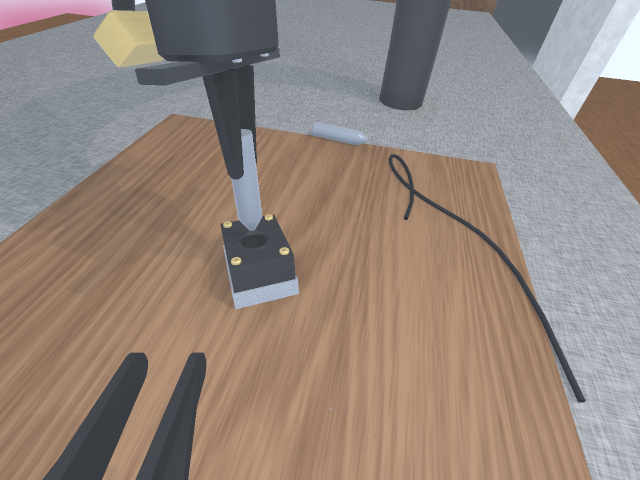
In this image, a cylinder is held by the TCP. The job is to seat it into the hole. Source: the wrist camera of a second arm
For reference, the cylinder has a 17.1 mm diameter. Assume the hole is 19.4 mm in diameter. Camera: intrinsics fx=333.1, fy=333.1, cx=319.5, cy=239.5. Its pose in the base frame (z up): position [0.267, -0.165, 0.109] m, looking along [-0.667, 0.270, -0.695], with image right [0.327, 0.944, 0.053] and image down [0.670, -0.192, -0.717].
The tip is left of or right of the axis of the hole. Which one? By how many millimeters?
0 mm
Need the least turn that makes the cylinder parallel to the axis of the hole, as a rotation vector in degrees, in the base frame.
[0, 0, 0]
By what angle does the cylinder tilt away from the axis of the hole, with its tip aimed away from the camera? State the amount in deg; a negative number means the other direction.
0
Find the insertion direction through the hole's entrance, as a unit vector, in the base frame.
[0.20, 0.00, -0.98]
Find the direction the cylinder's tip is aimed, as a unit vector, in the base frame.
[0.20, 0.00, -0.98]
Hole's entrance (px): (253, 239)
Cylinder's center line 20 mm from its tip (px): (248, 204)
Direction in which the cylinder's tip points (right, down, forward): [0.01, 0.84, 0.55]
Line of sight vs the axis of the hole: 58 degrees
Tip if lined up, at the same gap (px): (252, 229)
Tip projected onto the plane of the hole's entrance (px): (253, 239)
